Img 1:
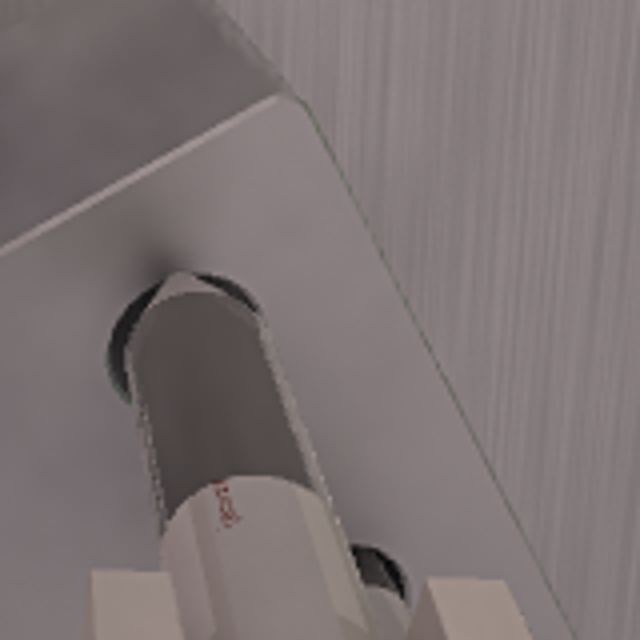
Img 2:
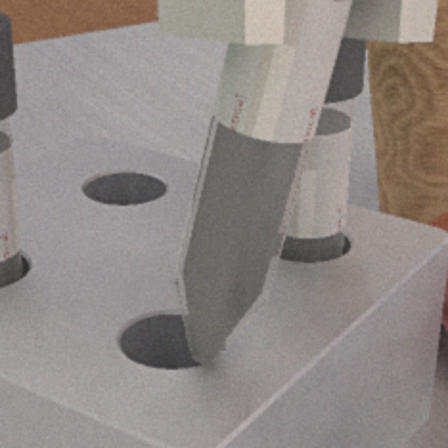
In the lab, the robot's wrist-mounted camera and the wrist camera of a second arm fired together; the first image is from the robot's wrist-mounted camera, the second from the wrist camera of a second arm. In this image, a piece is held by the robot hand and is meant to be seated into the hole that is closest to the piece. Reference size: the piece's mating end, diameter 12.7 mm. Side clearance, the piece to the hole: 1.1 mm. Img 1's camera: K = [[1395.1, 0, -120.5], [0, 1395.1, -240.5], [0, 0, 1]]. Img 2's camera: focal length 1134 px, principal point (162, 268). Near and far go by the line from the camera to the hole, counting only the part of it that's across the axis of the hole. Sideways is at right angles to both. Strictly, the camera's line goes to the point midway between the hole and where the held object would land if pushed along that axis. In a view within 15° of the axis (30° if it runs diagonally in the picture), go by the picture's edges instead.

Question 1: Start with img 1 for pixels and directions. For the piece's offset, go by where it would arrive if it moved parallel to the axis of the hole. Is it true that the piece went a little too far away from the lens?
No
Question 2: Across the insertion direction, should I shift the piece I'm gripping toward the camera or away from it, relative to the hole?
I should shift it away from the camera.
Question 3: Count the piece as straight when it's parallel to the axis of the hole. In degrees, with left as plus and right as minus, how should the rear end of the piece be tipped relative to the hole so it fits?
-8°
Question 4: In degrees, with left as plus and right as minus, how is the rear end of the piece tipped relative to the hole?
+8°
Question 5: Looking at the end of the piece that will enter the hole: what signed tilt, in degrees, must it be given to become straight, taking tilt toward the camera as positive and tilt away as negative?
9°
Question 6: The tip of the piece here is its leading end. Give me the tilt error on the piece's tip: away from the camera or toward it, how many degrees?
Away from the camera, 9°
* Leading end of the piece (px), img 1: (181, 287)
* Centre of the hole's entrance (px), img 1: (187, 347)
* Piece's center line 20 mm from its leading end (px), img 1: (217, 422)
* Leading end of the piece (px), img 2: (202, 357)
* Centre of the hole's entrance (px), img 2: (172, 338)
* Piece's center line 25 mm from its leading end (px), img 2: (244, 193)
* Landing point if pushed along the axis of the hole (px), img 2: (202, 360)
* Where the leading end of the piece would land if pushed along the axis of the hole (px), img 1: (179, 284)
